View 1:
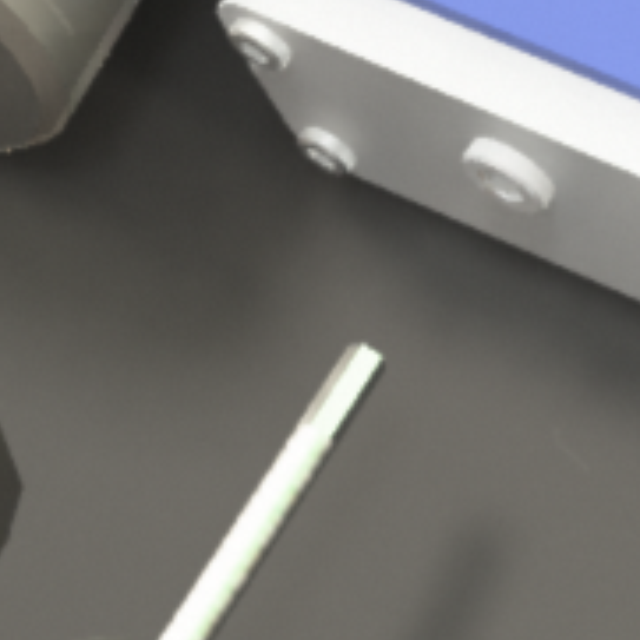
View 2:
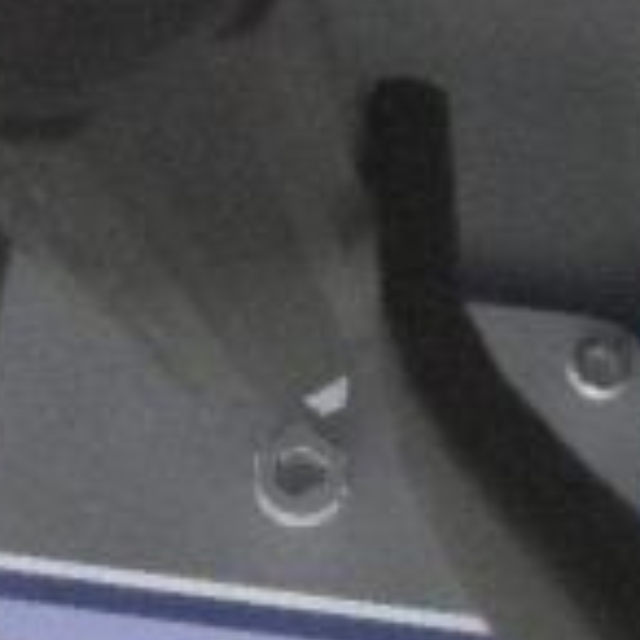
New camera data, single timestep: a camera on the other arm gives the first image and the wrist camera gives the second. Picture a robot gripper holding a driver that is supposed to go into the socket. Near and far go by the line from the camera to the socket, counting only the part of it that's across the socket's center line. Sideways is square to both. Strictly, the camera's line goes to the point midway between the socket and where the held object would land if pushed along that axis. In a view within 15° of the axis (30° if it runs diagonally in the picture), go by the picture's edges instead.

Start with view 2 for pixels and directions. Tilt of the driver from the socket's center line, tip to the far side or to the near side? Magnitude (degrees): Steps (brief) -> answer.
Tip at (326, 392)
50 mm back along its center line: (230, 220)
If it were straight, that would be at (327, 152)
The difference has a component of 62.6 px to the near side
At about 14.75 px/mm, that's 62.6 / 14.75 = 4.2 mm
Its tail end leans asin(4.2 / 50) = 5° that way, so its tip points to the far side
Answer: far side, 5 deg
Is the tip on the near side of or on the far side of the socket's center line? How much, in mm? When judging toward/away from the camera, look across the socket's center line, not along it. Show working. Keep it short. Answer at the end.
View 2: tip at (326, 392), socket at (300, 472)
View 1: tip at (369, 355), socket at (500, 186)
Let g be the gap along the axis, d the offset away from view 2's camera, and s the offset to the right in view 2
s ≈ 2.6 mm
In view 2 it looks 6.7 mm out along the axis: 0.25 g + 0.97 d - 0.03 s = 6.7
In view 1 it looks 20.5 mm out along the axis: 0.95 g + 0.25 d + 0.2 s = 20.5
Solving: g = 20.6 mm, d = 1.7 mm
Answer: far side, 1.7 mm
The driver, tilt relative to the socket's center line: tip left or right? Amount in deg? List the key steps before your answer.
Tip at (326, 392)
50 mm back along its center line: (230, 220)
If it were straight, that would be at (327, 152)
The difference has a component of 97.6 px left
At about 16.04 px/mm, that's 97.6 / 16.04 = 6.1 mm
Its tail end leans asin(6.1 / 50) = 7° that way, so its tip points right
Answer: right, 7 deg
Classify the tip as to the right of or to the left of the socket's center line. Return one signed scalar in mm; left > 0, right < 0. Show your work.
Tip at (326, 392), socket at (300, 472)
Gap along the axis ≈ 20.7 mm
Pushed straight in, it lands at (326, 456)
Its miss has a component of 26.4 px right
Scale that way ≈ 10.33 px/mm
Offset = 26.4 / 10.33 = 2.6 mm
Answer: -2.6
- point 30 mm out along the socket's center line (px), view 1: (326, 433)
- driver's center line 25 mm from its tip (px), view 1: (231, 569)
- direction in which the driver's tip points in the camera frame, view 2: [0.14, 0.39, 0.91]
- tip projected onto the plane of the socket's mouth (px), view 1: (486, 188)
